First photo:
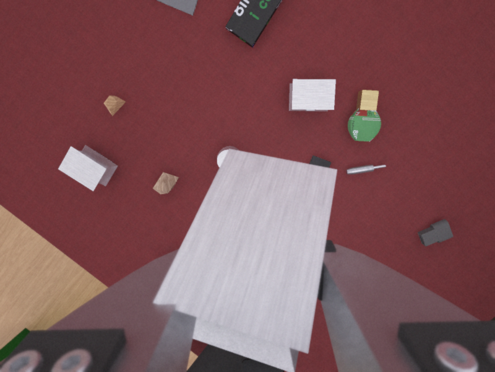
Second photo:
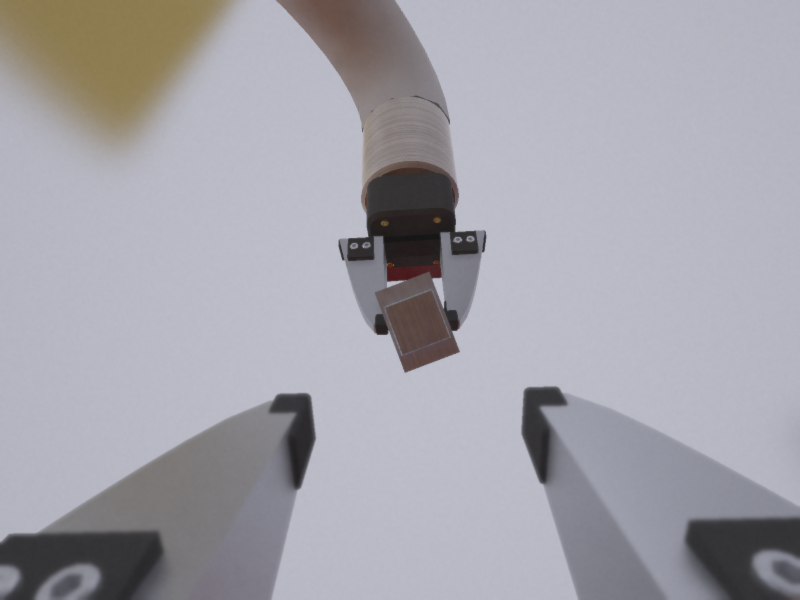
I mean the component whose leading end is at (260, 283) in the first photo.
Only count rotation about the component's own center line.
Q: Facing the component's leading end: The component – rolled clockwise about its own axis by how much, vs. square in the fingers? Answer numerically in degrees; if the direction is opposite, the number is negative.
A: -18
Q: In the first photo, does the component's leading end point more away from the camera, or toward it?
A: away
